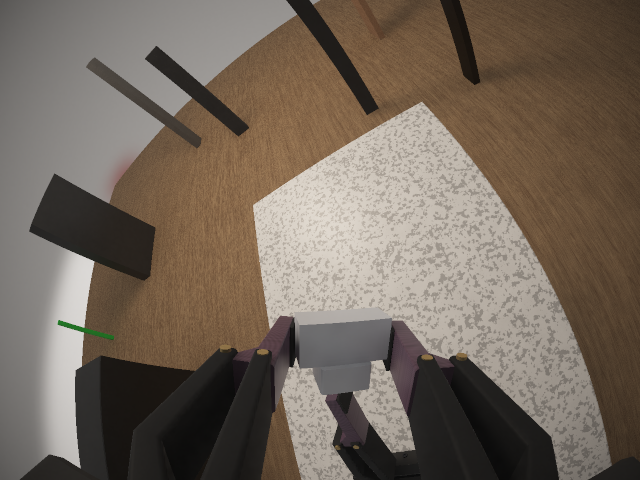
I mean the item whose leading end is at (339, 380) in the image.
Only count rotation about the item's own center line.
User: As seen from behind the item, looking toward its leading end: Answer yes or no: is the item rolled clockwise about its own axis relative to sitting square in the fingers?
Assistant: No
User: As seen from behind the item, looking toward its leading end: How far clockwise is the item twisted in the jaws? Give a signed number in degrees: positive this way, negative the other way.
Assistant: -14
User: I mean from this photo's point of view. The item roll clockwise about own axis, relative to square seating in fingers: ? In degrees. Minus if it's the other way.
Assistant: -14
